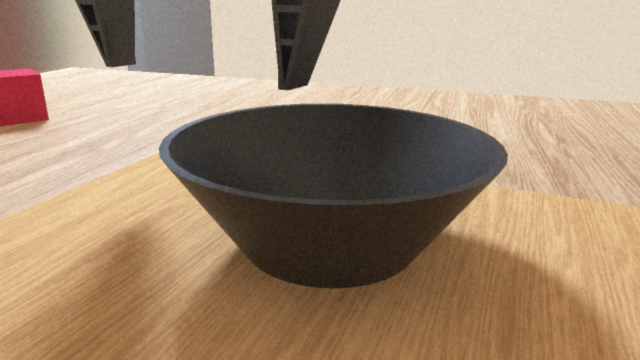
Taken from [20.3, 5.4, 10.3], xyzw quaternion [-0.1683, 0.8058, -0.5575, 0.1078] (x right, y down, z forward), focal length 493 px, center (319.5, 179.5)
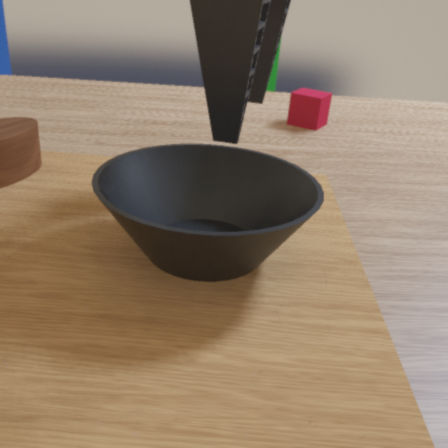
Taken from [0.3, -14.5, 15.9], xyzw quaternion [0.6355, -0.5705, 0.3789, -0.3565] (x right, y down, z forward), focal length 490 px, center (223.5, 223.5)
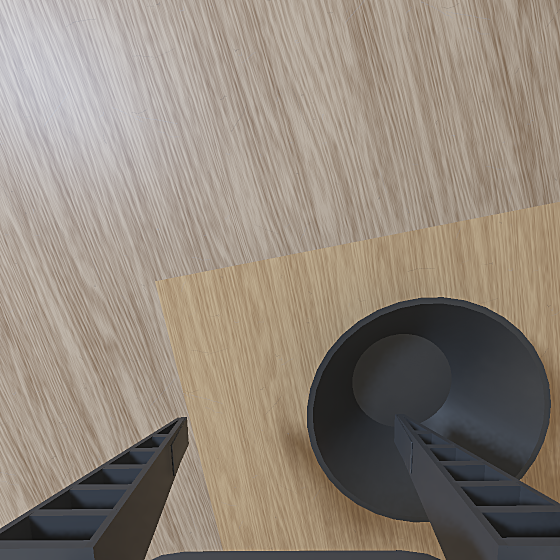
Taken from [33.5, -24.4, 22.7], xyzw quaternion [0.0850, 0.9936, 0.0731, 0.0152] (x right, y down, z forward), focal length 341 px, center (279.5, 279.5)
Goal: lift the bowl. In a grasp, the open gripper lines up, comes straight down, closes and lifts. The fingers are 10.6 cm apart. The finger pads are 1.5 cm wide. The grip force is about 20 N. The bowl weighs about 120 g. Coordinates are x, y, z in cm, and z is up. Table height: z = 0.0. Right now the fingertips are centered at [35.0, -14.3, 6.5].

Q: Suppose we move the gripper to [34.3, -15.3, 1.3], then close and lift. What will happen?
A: It swings in the fingers, since they grip too far from its center of mass.

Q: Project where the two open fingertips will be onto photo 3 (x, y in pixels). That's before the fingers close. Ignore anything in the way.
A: [216, 369] and [376, 366]

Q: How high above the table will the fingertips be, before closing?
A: 1.3 cm
